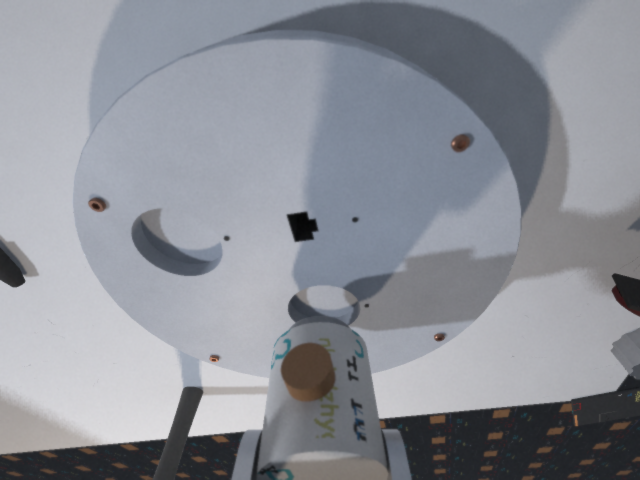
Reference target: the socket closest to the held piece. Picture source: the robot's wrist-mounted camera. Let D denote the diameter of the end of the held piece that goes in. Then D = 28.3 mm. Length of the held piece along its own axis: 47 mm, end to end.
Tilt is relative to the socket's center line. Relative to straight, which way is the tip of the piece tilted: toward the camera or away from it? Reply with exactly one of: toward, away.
away

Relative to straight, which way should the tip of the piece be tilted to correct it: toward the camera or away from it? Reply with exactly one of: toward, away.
toward

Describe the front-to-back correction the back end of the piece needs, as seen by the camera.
Leaning away from the camera

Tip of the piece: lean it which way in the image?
Right

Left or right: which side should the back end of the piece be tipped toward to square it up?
Left

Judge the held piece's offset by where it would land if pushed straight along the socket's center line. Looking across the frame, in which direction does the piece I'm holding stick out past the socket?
To the left.

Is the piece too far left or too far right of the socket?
left

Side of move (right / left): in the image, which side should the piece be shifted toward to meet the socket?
Right

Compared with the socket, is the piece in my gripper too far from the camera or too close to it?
It's too far from the camera.

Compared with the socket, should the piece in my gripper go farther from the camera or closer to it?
It should go closer to the camera.

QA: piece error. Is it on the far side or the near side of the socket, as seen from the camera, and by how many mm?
Far side, 1.4 mm
